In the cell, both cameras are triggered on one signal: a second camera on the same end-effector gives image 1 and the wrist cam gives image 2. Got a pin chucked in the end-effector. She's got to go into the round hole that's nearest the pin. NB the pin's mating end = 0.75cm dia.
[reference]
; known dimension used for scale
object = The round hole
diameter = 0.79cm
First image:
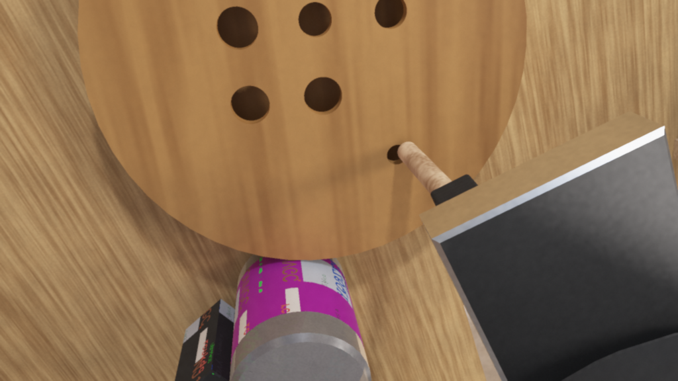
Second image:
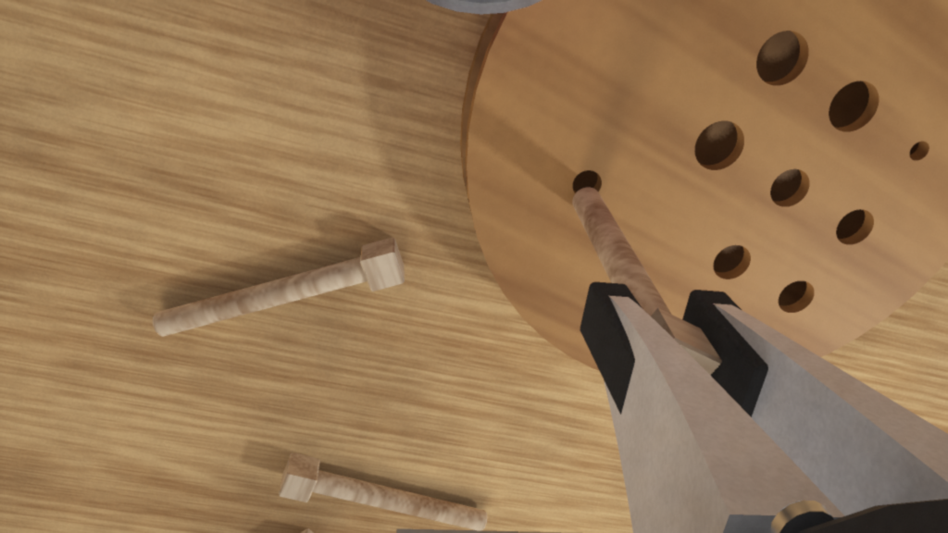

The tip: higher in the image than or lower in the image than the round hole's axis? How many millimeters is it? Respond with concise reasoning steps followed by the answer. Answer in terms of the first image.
Tip at [406, 150], round hole at [397, 154]
Gap along the axis ≈ 1.3 mm
Pushed straight in, it lands at [405, 149]
Its miss has a component of 4.7 px toward the top of the picture
Scale that way ≈ 2.52 px/mm
Offset = 4.7 / 2.52 = 1.9 mm
Final answer: higher, 1.9 mm

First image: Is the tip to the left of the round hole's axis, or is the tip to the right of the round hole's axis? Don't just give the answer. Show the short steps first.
Tip at [406, 150], round hole at [397, 154]
Gap along the axis ≈ 1.3 mm
Pushed straight in, it lands at [405, 149]
Its miss has a component of 8.5 px to the right
Scale that way ≈ 2.6 px/mm
Offset = 8.5 / 2.6 = 3.3 mm
Final answer: right
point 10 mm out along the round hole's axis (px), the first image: [404, 163]
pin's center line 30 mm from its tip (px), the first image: [435, 181]
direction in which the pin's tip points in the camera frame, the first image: [-0.18, -0.40, 0.90]
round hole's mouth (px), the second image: [587, 184]
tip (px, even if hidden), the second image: [586, 199]
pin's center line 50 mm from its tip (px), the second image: [639, 297]
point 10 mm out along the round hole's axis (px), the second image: [596, 198]
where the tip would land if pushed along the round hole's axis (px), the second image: [584, 197]

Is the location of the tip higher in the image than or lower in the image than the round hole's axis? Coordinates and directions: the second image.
lower

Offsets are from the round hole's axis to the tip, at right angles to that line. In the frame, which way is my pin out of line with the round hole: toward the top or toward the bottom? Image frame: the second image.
bottom

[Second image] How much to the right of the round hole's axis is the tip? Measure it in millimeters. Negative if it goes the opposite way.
-0.4
